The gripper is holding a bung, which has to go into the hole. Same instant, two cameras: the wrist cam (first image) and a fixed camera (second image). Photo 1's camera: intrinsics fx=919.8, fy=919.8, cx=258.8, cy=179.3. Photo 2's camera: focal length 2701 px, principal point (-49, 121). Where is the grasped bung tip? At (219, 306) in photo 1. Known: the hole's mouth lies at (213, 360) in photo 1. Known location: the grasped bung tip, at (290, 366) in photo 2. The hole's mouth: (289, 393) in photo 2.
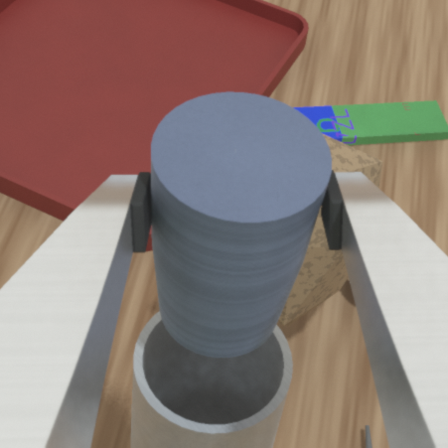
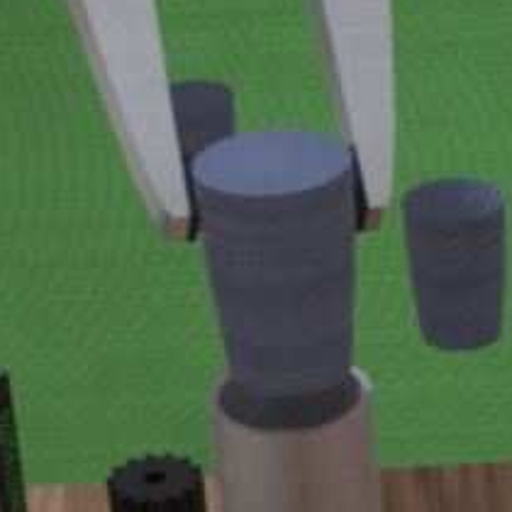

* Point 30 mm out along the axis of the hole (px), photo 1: (227, 272)
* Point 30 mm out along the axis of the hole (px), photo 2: (277, 262)
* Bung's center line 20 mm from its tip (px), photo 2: (282, 276)
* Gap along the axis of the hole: 9.9 mm
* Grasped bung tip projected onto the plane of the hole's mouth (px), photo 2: (294, 409)
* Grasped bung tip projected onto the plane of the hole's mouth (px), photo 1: (215, 333)
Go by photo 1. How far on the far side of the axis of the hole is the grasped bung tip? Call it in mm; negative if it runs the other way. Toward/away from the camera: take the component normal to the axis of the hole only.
+6.6
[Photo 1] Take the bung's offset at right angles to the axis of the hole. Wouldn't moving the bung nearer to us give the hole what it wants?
Yes
